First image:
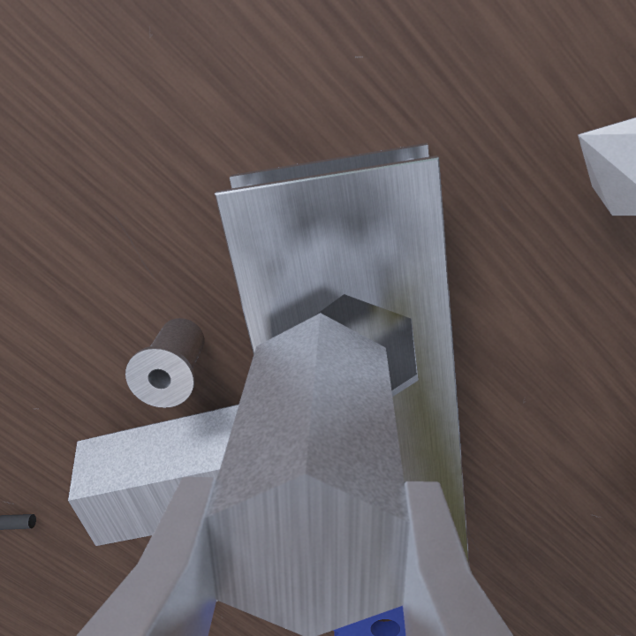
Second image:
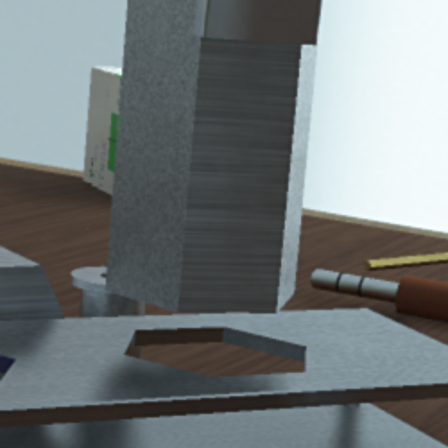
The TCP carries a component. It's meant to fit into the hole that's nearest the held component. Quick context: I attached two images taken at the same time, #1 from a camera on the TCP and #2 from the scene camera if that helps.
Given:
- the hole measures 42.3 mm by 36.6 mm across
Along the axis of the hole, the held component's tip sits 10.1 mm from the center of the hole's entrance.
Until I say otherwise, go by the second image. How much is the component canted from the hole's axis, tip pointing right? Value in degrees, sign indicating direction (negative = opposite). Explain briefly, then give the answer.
Tip at (201, 292)
50 mm back along its center line: (222, 56)
If it were straight, that would be at (222, 56)
The difference has a component of 0.0 px right
At about 4.84 px/mm, that's 0.0 / 4.84 = 0.0 mm
Its tail end leans asin(0.0 / 50) = 0° that way
Answer: 0
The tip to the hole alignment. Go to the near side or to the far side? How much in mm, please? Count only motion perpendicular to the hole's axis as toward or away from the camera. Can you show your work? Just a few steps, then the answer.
The second image: tip at (201, 292), hole at (217, 350)
The first image: tip at (321, 379), hole at (354, 357)
Let g be the gap along the axis, d the offset away from the second image's camera, and s the offset to the right in the second image
s ≈ -4.4 mm
In the second image it looks 12.0 mm out along the axis: 0.97 g + 0.25 d = 12.0
In the first image it looks -9.7 mm across the axis (right is positive): -0.93 d + 0.36 s = -9.7
Solving: g = 10.1 mm, d = 8.7 mm
Answer: near side, 8.7 mm
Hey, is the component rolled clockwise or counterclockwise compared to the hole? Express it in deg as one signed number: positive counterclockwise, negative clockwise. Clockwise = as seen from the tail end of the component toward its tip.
-9
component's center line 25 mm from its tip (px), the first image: (317, 431)
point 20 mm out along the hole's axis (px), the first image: (355, 394)
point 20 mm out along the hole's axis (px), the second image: (226, 256)
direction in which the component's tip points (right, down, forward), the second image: [-0.09, 0.98, 0.16]
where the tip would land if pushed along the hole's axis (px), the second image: (197, 338)
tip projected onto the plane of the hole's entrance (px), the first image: (322, 361)
